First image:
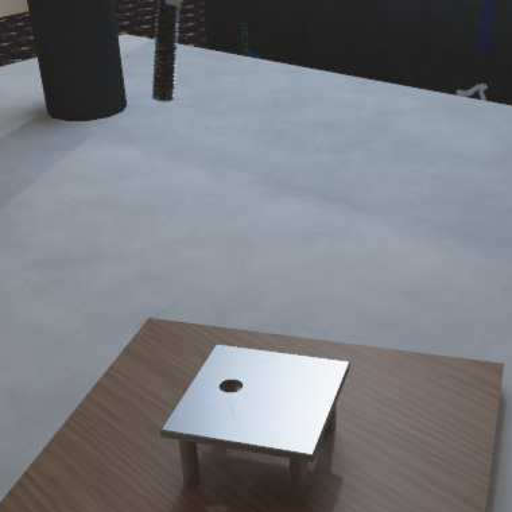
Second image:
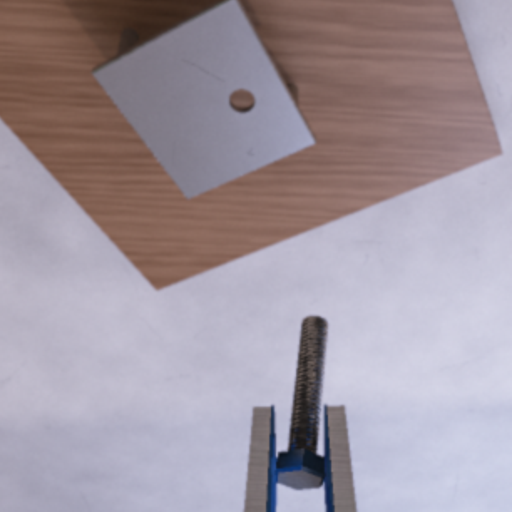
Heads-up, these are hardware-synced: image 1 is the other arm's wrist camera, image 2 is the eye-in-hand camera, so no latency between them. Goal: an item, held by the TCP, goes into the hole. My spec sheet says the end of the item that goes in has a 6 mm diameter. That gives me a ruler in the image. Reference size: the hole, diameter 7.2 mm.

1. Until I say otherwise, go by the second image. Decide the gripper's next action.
Tilt the item's back end 6° right and 7° to the near side, pivoting on its tip. Move the item 18.0 mm left and 1.3 mm to the far side. Then slide it straight in.

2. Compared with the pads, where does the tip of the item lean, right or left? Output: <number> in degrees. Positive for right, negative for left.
6

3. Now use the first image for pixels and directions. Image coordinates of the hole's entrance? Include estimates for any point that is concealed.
[231, 385]

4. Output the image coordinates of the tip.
[162, 98]

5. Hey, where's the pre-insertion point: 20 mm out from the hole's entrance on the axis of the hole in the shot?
[227, 328]

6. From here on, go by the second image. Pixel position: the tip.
[315, 322]

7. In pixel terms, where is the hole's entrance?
[242, 101]

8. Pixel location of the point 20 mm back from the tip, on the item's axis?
[306, 404]

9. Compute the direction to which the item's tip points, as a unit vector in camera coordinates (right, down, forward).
[0.10, -0.88, 0.47]

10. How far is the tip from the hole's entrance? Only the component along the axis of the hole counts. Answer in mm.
82.6 mm

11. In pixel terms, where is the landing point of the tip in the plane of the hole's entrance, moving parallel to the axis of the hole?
[307, 98]

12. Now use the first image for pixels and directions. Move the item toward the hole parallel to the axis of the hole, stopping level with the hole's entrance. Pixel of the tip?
[188, 365]
